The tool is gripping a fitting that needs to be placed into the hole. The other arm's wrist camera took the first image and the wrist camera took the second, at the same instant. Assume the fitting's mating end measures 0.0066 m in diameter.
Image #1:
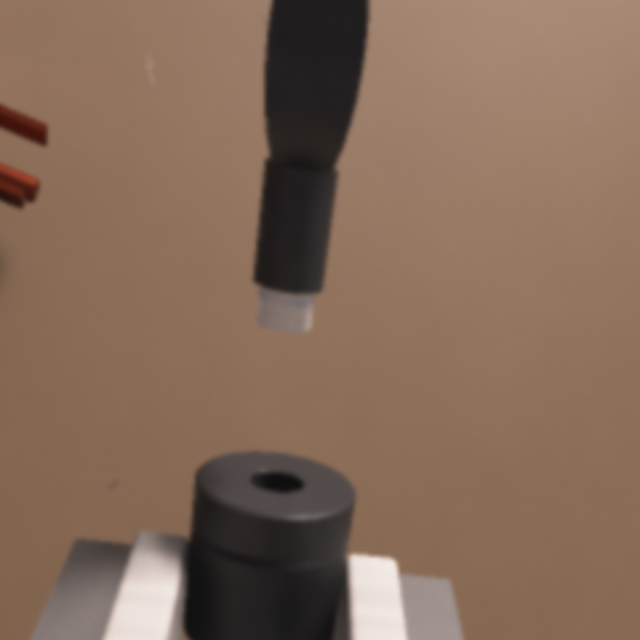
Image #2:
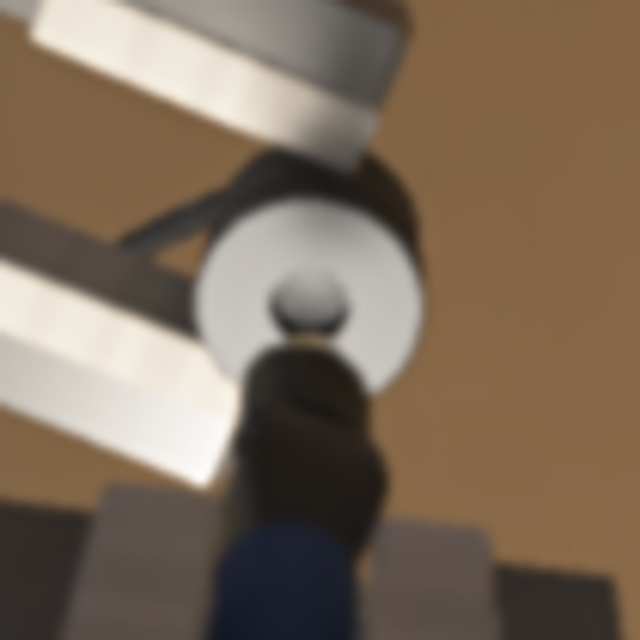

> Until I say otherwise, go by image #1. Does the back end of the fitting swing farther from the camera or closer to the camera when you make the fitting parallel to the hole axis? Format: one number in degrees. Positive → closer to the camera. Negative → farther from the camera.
0.0

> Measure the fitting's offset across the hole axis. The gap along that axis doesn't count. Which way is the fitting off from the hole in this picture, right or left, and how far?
Left, 1.6 mm

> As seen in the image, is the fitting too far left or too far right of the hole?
Too far left
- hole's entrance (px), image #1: (276, 481)
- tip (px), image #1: (283, 326)
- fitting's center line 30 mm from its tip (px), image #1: (315, 53)
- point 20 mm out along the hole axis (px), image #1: (295, 331)
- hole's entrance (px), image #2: (309, 308)
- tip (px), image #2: (309, 370)
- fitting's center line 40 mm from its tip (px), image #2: (288, 577)
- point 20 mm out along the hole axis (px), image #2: (301, 384)
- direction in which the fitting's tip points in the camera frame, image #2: [-0.06, -0.39, 0.92]
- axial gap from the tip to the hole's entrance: 20.5 mm
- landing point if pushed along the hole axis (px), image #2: (317, 294)
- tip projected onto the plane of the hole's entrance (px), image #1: (264, 479)
